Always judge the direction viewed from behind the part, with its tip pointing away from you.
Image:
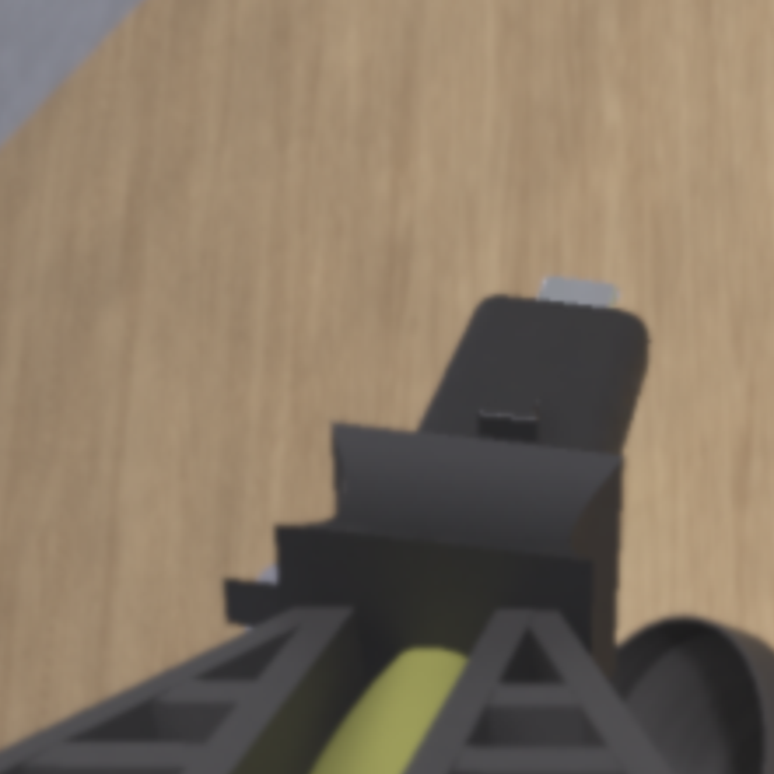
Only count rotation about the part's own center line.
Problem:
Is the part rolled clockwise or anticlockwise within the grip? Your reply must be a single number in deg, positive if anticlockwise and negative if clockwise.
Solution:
-7
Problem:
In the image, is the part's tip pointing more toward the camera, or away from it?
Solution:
away
